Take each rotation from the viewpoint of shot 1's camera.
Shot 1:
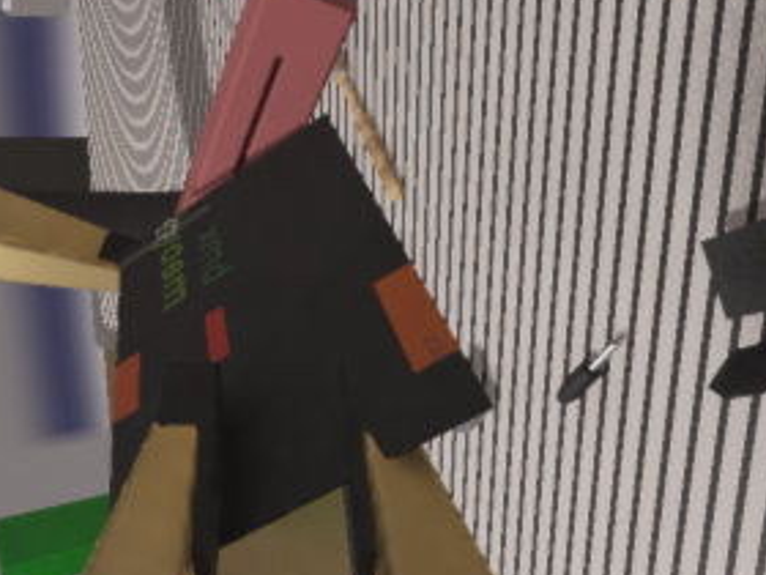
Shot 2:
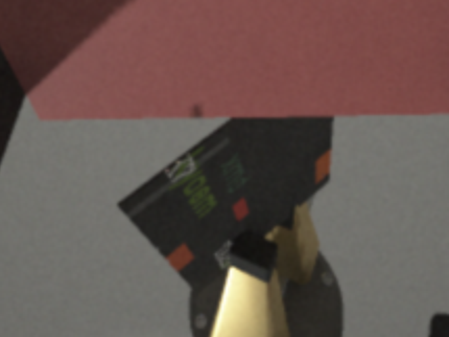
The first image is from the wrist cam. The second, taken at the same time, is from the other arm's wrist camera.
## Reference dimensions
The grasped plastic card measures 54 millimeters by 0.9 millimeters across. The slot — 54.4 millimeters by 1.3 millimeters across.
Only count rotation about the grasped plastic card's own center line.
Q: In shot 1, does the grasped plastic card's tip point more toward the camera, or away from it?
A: away

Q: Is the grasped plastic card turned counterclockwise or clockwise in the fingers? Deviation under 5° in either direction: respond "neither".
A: counterclockwise

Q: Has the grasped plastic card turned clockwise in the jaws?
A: no
